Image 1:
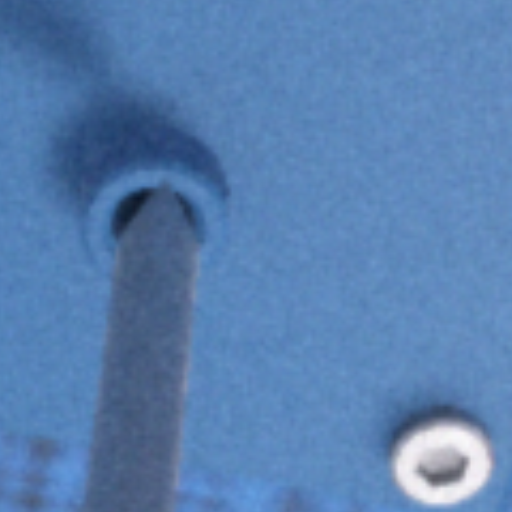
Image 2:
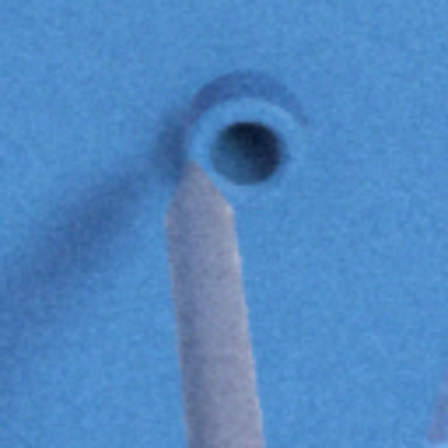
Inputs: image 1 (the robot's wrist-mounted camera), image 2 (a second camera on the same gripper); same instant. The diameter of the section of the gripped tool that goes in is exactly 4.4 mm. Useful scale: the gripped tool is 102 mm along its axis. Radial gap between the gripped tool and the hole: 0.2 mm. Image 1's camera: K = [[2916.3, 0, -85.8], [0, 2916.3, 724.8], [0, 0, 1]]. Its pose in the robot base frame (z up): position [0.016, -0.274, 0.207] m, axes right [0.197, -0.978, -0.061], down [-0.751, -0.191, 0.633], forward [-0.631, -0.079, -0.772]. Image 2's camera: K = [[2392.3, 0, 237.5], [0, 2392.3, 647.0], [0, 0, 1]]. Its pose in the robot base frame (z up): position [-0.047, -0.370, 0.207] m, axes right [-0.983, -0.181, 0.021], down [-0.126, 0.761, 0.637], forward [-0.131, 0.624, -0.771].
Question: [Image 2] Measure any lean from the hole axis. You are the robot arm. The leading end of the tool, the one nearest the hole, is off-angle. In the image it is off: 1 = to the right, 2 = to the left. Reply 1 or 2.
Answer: 2
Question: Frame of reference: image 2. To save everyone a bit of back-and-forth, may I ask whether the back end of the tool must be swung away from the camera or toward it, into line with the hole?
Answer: Toward
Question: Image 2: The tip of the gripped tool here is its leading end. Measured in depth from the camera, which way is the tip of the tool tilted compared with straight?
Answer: Toward the camera
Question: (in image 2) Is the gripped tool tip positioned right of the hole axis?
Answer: No
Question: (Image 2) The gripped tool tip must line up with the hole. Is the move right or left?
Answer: Right
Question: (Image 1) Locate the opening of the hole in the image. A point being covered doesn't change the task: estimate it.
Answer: (153, 229)
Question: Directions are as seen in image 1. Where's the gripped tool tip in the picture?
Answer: (165, 186)
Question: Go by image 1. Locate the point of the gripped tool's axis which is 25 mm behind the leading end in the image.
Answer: (134, 459)
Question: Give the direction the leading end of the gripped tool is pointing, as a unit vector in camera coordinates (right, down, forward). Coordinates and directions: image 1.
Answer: [0.12, -0.67, 0.73]
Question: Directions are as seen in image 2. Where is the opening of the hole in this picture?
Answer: (246, 158)
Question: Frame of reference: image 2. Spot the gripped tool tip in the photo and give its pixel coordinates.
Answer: (192, 164)
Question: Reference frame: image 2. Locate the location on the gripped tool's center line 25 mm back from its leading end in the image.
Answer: (219, 390)
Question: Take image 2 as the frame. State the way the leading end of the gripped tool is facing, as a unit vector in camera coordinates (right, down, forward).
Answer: [-0.08, -0.68, 0.73]
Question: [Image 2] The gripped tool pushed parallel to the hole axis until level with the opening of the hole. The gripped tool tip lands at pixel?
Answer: (192, 153)
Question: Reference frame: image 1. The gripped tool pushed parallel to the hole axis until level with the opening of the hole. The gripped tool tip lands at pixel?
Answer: (164, 172)
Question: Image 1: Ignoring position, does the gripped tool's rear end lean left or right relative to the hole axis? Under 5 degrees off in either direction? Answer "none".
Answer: none
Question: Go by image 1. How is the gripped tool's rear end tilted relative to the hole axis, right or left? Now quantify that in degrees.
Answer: Left, 4 degrees
